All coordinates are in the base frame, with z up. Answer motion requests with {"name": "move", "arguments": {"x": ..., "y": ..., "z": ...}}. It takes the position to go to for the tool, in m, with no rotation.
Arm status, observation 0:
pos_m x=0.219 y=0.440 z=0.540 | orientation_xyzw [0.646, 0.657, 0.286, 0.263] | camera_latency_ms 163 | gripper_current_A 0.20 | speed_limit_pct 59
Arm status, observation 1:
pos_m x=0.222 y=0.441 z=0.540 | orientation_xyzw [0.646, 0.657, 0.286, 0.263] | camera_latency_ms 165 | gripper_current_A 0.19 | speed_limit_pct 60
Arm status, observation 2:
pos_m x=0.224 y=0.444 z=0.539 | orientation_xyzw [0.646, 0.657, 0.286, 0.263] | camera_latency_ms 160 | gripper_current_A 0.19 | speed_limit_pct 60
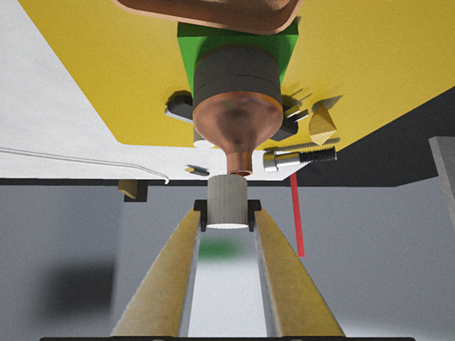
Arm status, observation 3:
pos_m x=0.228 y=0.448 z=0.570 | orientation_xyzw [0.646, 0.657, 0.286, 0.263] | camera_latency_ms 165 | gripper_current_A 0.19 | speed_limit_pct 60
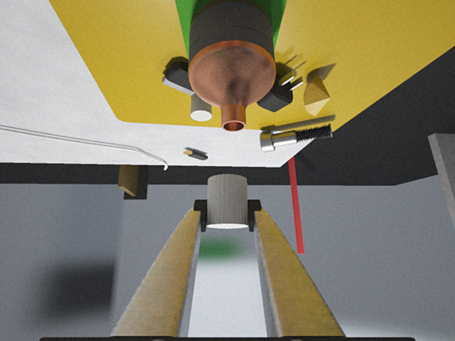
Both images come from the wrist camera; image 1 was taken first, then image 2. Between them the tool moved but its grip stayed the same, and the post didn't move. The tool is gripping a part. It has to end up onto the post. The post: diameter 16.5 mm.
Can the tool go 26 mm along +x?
{"name": "move", "arguments": {"x": 0.254, "y": 0.448, "z": 0.570}}

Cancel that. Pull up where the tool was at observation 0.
x=0.219 y=0.440 z=0.540
